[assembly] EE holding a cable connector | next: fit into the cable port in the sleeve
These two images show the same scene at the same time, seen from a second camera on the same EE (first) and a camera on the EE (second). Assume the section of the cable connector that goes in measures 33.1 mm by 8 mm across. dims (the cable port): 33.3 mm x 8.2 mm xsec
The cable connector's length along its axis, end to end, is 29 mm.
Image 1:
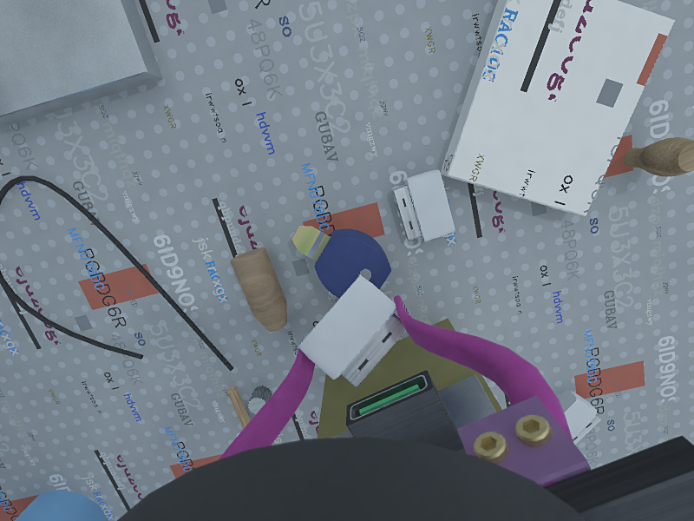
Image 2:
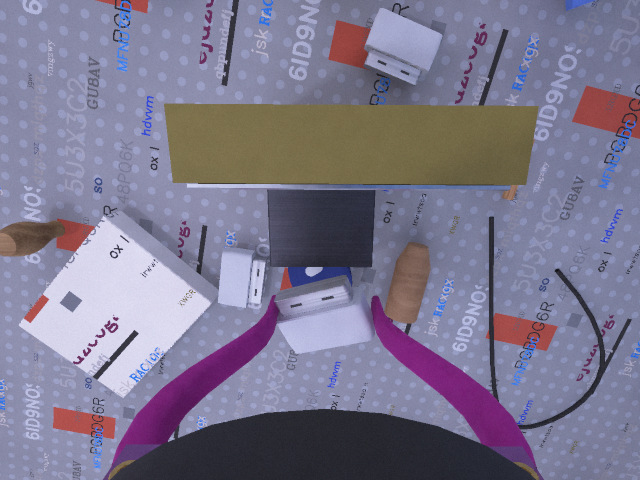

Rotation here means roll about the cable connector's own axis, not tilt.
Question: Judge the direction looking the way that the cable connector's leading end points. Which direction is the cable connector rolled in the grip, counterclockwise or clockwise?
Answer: counterclockwise
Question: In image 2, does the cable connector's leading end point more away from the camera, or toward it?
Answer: toward
